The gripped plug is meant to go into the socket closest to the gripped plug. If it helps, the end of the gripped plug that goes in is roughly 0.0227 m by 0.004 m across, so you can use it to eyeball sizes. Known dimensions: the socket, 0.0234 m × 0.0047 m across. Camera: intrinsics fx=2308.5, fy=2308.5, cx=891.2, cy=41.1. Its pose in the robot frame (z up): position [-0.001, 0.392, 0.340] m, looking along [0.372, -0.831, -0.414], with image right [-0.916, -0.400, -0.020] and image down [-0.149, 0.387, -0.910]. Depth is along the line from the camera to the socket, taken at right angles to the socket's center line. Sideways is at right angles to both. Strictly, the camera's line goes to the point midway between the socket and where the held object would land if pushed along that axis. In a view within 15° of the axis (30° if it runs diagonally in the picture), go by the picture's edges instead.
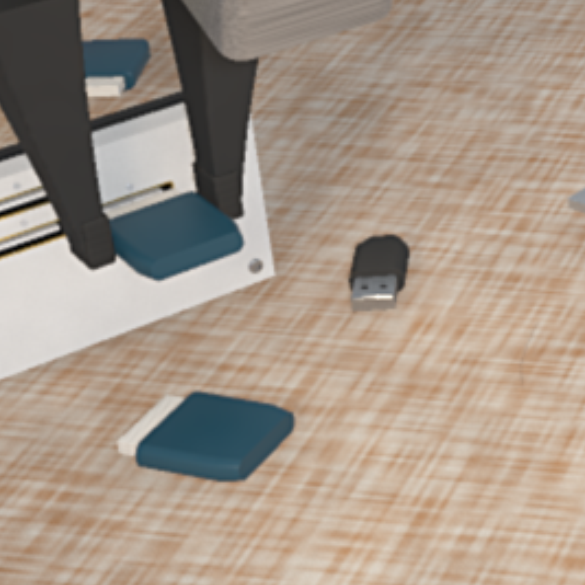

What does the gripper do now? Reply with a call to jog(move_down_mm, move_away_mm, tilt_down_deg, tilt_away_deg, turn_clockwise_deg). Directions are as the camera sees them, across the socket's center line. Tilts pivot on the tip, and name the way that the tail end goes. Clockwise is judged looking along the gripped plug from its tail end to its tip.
jog(0.0, 0.0, 0, 0, 0)
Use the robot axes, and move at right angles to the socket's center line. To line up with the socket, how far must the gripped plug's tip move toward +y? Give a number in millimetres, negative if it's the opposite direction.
0.0
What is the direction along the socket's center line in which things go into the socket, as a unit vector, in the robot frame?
[0.90, -0.43, 0.00]
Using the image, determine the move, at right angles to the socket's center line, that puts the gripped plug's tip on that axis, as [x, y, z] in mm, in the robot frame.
[0.0, 0.0, 0.0]
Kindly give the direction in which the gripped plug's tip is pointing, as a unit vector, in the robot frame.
[0.90, -0.43, 0.00]
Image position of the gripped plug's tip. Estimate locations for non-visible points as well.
(137, 207)
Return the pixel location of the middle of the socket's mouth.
(132, 203)
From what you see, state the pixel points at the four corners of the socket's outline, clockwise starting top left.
(90, 209), (171, 182), (173, 197), (93, 225)
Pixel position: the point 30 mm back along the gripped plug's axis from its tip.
(186, 246)
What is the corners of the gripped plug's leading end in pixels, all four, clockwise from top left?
(96, 214), (174, 187), (177, 200), (99, 227)
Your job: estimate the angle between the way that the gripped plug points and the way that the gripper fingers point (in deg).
90°
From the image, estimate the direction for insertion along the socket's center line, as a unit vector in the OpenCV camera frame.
[-0.66, -0.30, 0.69]
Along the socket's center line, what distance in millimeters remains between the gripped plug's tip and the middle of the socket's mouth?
2.9 mm
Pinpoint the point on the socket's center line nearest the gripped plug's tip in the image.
(137, 207)
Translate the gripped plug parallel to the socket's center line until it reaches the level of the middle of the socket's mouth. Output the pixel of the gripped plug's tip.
(132, 203)
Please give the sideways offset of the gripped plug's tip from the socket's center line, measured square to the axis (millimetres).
0.0 mm
